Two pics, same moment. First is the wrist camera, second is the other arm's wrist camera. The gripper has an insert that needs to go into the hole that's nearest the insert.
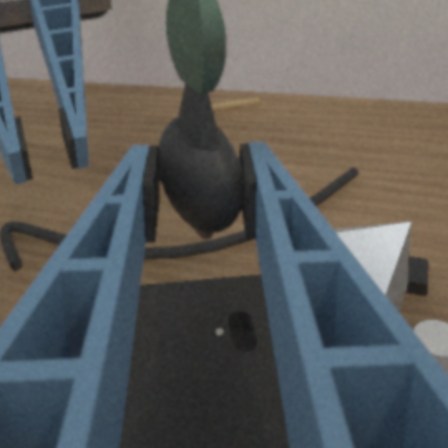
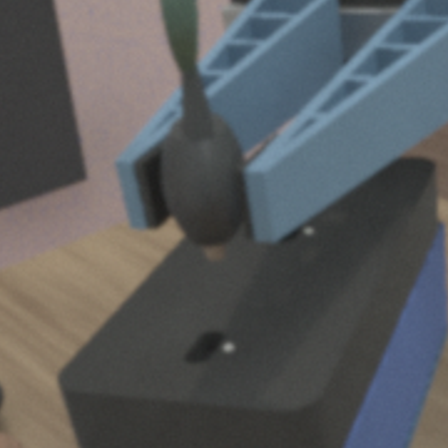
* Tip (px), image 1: (200, 228)
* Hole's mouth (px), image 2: (205, 346)

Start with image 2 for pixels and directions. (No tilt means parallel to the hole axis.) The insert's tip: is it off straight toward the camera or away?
Toward, by 2°.

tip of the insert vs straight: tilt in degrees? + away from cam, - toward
-2°

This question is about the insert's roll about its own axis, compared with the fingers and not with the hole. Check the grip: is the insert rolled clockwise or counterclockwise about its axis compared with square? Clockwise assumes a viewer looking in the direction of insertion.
Counterclockwise
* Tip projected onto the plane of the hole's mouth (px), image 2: (237, 361)
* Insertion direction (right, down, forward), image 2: [0.06, 0.84, 0.55]

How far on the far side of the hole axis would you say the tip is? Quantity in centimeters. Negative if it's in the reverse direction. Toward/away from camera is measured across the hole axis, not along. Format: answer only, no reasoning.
-0.94

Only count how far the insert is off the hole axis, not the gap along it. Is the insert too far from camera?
No
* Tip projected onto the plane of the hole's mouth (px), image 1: (202, 320)
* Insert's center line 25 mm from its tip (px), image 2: (200, 141)

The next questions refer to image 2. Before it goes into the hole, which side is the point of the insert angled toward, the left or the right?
It's angled toward the left.

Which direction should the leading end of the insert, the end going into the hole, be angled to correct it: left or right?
right
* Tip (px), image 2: (216, 251)
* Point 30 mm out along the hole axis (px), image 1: (243, 234)

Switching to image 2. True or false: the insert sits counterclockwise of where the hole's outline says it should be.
True.
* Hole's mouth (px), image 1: (242, 330)
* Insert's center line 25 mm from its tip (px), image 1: (198, 143)
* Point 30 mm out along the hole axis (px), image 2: (182, 236)

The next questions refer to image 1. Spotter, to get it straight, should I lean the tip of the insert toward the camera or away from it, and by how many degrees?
Toward the camera, 3°

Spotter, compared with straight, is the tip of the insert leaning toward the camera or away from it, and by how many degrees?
Away from the camera, 3°

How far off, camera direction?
3.8 mm too far from the camera.

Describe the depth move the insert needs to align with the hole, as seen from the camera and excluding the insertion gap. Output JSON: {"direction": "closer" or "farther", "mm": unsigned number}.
{"direction": "closer", "mm": 3.8}
